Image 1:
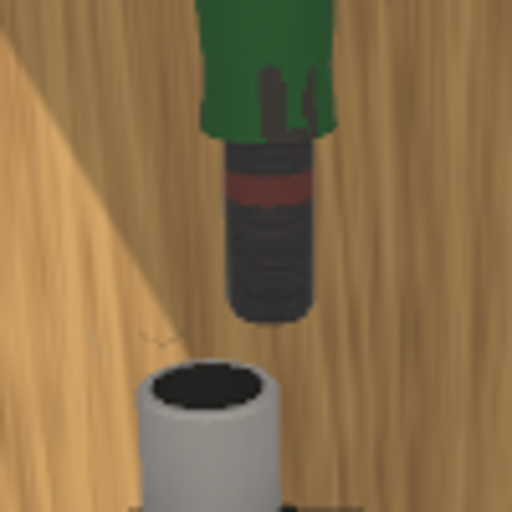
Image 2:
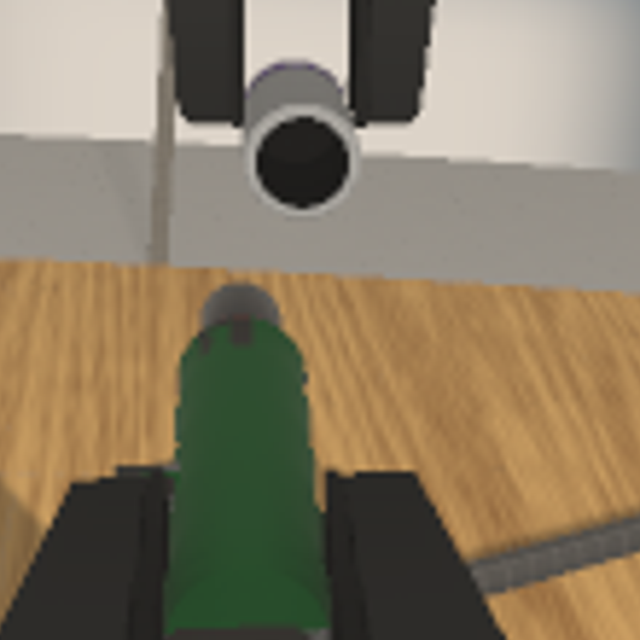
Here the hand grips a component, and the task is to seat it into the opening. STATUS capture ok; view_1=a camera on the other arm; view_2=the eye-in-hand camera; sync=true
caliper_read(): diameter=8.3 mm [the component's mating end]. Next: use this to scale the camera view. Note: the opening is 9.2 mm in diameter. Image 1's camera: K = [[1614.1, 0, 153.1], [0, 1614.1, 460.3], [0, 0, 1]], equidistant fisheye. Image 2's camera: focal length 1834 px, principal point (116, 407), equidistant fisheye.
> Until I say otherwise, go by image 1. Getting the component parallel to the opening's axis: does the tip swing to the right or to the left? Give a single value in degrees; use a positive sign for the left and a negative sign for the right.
0.0

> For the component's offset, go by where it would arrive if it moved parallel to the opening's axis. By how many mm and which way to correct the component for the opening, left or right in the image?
6 mm left

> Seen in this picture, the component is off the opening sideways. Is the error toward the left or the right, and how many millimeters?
Toward the right, 6 mm

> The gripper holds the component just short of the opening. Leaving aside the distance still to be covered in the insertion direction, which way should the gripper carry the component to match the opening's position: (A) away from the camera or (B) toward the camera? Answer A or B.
B

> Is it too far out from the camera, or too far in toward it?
Too far out from the camera, 16 mm.
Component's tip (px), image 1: (271, 310)
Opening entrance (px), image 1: (207, 385)
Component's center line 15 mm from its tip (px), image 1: (268, 155)
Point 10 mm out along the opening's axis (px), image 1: (204, 273)
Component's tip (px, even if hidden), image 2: (240, 316)
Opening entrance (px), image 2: (302, 163)
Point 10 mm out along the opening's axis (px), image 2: (307, 189)
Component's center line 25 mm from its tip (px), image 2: (242, 407)
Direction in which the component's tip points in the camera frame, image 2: [0.05, -0.38, 0.92]
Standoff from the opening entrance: 0 mm
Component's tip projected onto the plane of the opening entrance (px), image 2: (240, 315)
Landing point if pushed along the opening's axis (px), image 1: (271, 312)
